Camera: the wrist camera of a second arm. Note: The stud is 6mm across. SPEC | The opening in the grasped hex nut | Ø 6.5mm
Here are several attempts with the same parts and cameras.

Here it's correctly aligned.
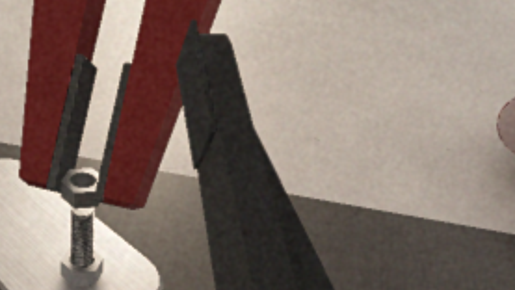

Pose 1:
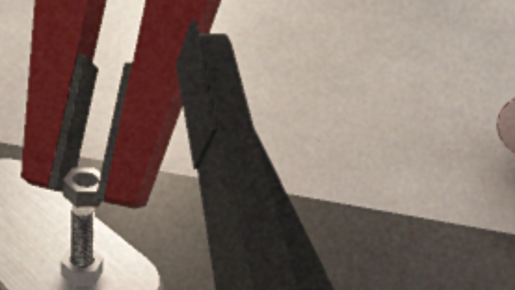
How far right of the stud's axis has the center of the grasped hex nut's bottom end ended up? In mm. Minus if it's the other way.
0
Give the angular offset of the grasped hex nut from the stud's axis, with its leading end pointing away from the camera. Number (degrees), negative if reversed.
0
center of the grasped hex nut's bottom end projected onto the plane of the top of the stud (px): x=84, y=206

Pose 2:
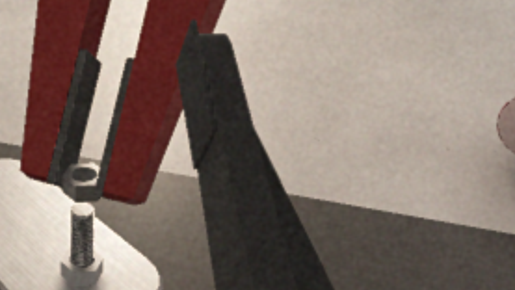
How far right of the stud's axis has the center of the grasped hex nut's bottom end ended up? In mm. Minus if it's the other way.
0
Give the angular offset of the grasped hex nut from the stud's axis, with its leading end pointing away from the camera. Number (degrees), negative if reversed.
-2
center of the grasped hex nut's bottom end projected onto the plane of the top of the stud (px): x=84, y=206

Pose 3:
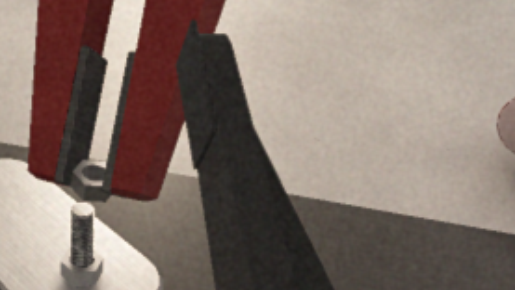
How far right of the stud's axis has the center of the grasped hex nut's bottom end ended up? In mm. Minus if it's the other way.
+2
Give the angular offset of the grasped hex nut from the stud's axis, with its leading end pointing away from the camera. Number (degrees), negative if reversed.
+3
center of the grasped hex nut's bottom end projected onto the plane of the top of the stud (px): x=92, y=211

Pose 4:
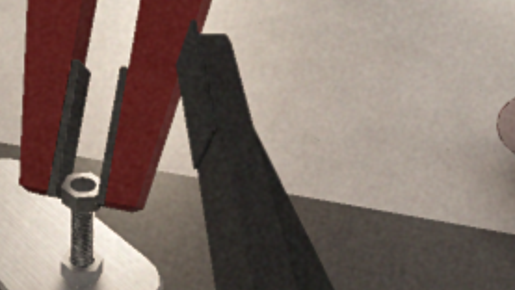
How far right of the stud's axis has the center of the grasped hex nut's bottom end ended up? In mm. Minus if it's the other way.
0
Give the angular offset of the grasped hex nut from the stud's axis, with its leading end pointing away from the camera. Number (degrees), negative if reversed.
0
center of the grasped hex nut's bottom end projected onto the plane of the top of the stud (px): x=82, y=208

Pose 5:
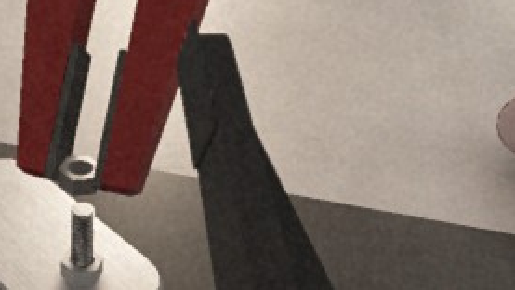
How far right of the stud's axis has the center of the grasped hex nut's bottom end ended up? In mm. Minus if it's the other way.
-1
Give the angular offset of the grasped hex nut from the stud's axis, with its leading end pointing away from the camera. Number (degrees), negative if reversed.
0
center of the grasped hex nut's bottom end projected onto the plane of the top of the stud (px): x=80, y=204

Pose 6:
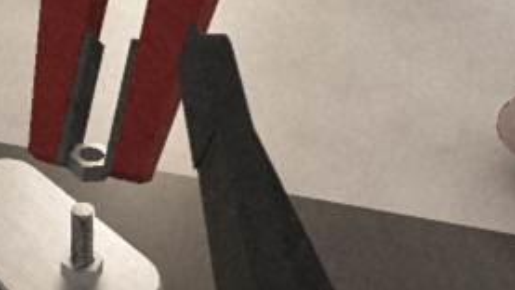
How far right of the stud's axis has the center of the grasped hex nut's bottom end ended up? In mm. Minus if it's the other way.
+2
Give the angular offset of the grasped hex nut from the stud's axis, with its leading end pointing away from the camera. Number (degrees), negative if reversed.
+1
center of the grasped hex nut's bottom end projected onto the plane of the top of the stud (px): x=90, y=193

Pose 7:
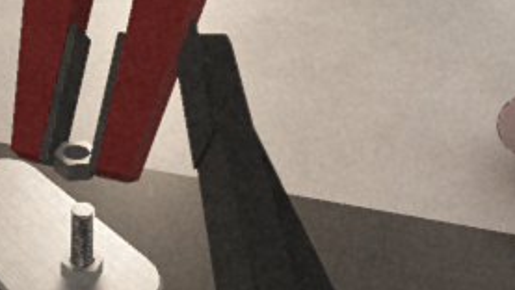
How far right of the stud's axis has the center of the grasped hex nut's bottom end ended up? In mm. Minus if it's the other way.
-2
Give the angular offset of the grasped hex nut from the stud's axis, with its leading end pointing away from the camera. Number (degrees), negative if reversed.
0
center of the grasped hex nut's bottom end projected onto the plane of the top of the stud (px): x=75, y=209
